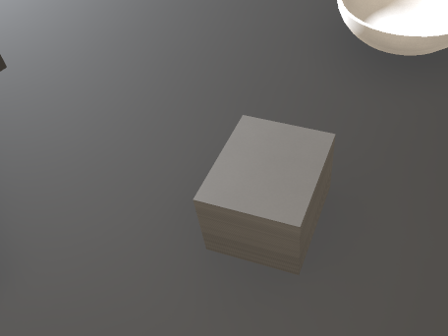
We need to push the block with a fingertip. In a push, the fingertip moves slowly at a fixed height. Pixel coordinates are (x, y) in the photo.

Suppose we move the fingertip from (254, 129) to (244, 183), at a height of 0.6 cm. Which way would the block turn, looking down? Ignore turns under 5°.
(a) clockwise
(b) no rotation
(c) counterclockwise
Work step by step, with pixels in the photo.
In the photo, it goes mostly down.
The center of mass is at (269, 192). Projected to the push's height, it's at (270, 209).
The push's line passes left of the center of mass.
Pushing down, left of the center of mass, turns it counterclockwise.
Answer: c
